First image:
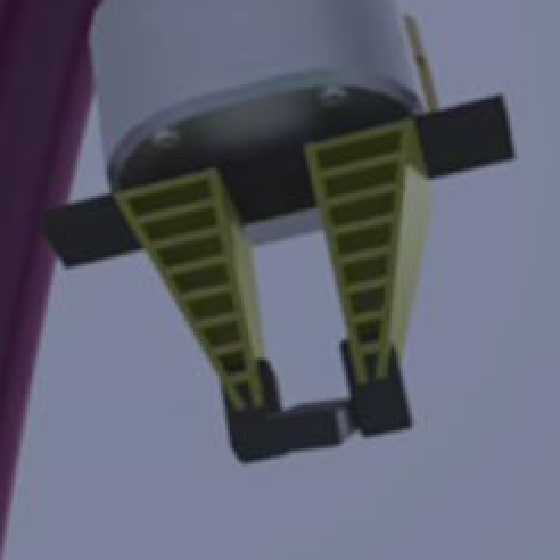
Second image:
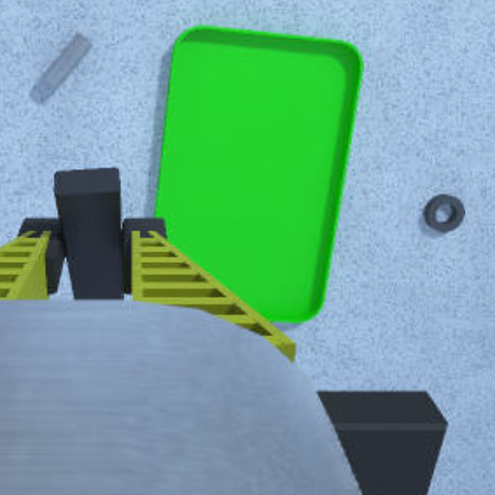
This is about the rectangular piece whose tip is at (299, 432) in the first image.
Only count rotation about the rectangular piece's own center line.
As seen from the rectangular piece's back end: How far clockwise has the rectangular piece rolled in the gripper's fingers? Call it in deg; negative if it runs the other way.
-5
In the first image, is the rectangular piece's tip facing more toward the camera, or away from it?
Toward
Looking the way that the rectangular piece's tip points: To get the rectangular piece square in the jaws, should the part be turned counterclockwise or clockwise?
Clockwise
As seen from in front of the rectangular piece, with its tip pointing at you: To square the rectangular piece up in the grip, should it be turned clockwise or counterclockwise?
Counterclockwise
